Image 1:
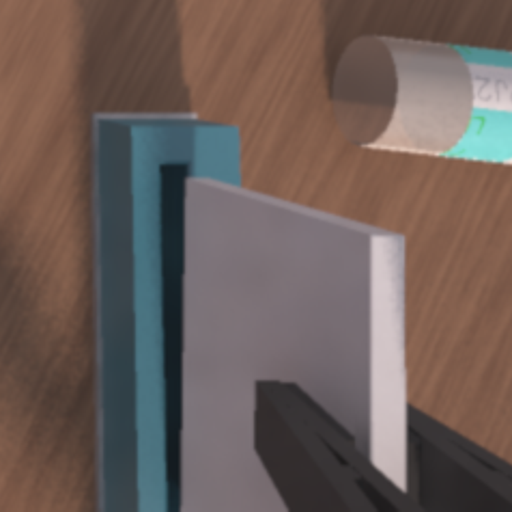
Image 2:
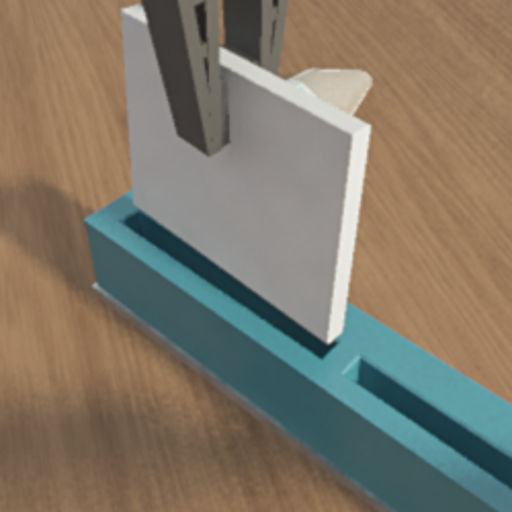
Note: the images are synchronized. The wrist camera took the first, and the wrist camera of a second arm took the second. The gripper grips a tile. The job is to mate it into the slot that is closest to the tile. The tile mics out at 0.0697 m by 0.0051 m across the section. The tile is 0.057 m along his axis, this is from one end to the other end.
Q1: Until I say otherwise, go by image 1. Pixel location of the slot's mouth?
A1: [178, 336]

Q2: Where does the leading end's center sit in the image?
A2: [194, 352]

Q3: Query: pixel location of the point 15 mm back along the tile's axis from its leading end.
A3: [232, 380]

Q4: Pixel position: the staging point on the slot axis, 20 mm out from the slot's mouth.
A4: [218, 371]

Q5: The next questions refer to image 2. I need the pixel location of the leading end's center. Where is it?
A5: [229, 263]

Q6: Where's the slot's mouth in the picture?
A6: [221, 277]

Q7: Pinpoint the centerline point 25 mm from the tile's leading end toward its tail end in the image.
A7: [231, 184]

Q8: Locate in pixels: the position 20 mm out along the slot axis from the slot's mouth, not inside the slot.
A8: [217, 219]

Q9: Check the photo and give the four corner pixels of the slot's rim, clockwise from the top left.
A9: [120, 221], [138, 209], [338, 341], [321, 358]

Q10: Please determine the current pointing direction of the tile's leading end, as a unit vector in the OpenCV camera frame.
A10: [-0.10, 0.83, 0.55]

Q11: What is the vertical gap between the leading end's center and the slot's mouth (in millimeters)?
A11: 4.8

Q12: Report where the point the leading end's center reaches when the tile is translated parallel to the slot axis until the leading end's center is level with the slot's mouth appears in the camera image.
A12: [230, 276]

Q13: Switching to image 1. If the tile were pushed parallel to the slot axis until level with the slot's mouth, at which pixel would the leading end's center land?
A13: [185, 344]

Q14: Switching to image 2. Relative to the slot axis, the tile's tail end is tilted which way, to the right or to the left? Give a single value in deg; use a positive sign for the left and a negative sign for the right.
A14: -3.4

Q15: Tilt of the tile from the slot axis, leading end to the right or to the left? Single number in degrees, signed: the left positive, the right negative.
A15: +3.4

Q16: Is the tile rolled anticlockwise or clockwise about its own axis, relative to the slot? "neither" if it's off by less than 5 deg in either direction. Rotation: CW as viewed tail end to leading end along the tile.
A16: neither

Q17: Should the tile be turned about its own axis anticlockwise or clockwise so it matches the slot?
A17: Anticlockwise

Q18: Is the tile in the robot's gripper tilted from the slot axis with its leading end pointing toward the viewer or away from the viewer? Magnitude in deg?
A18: 3.0 deg toward

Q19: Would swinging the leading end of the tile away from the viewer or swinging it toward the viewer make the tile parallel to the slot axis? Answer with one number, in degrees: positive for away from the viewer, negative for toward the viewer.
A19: +3.0

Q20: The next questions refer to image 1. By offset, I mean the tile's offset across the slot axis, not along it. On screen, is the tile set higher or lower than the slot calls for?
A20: lower

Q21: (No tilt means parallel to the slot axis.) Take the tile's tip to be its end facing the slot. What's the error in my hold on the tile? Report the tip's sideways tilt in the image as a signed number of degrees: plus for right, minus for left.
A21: -4.5°
